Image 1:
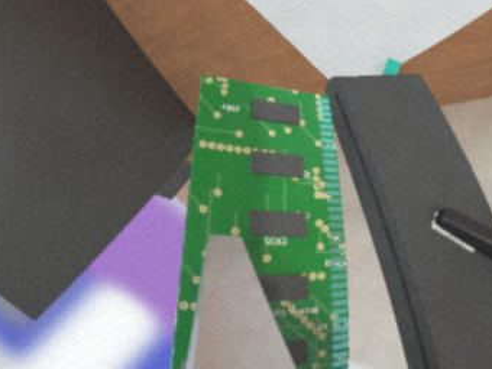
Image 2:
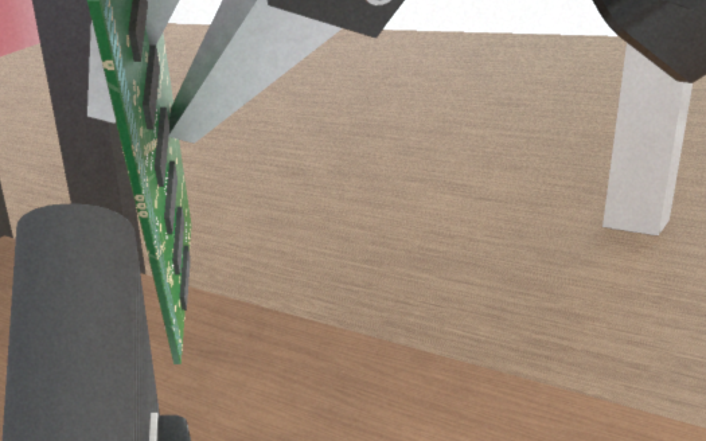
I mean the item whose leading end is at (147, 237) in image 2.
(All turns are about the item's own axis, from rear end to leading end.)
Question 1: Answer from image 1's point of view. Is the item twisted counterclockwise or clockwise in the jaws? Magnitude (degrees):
clockwise, 26°

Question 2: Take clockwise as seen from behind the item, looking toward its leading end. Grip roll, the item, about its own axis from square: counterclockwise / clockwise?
clockwise

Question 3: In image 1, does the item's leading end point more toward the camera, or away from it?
away
